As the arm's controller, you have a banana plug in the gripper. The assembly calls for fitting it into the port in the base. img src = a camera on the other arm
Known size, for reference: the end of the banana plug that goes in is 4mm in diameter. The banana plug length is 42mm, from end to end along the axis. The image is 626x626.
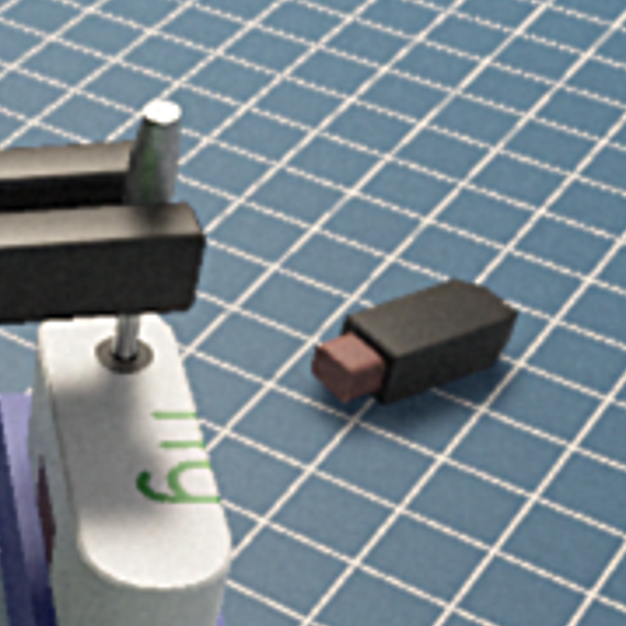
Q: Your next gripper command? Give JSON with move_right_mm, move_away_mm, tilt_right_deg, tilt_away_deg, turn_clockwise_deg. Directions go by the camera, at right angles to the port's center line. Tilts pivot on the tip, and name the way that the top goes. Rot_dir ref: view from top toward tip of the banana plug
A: {"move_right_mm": 0.2, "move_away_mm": 0.1, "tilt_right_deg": 0, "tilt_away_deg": 0, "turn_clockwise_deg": 0}
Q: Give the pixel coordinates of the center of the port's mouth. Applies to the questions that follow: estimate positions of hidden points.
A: (124, 353)
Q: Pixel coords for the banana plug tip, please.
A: (123, 352)
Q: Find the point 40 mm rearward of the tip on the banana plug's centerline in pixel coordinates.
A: (159, 126)
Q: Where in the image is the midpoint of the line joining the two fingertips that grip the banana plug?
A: (178, 223)
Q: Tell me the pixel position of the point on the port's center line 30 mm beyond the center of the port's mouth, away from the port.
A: (149, 187)
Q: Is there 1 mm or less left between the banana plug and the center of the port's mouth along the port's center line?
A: yes
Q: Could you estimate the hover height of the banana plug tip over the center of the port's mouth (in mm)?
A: 0 mm
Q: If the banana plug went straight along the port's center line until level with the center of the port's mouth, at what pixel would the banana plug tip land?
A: (123, 353)
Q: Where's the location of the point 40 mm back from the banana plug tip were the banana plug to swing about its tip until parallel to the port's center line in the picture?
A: (158, 125)
